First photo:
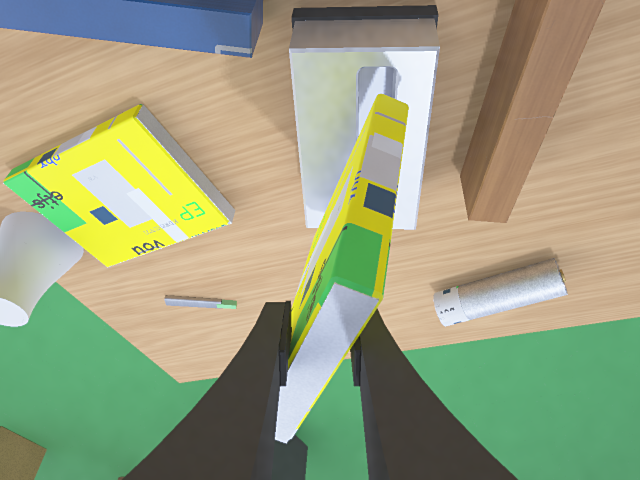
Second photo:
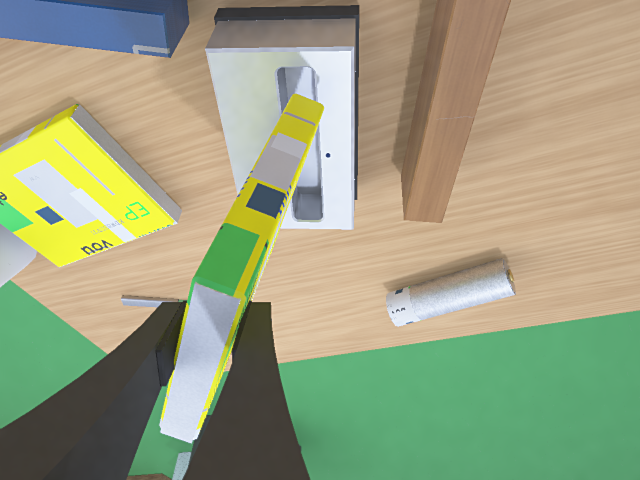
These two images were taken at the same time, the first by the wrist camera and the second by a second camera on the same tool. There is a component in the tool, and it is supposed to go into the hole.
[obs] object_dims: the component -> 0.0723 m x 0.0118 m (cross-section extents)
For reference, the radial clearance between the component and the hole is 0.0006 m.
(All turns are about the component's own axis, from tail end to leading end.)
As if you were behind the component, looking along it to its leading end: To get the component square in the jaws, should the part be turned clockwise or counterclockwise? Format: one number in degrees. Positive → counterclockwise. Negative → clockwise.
18
